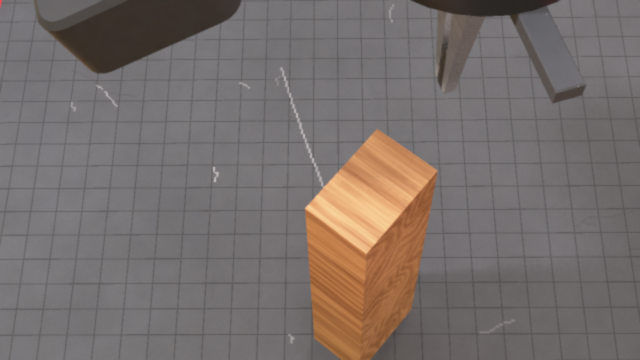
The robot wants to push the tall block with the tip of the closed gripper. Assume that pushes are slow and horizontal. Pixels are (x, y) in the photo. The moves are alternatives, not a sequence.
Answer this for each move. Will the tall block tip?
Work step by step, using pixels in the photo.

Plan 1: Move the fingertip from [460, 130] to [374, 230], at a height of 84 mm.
Center of mass: [366, 267]
The push is 84 mm up, and the edge of the base is 16 mm past the center of mass.
Tipping takes table friction over about 0.2, and most tables have more.
Answer: Yes

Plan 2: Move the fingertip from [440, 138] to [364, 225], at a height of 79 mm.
Center of mass: [366, 267]
The push is 79 mm up, and the edge of the base is 17 mm past the center of mass.
Tipping takes table friction over about 0.2, and most tables have more.
Answer: Yes
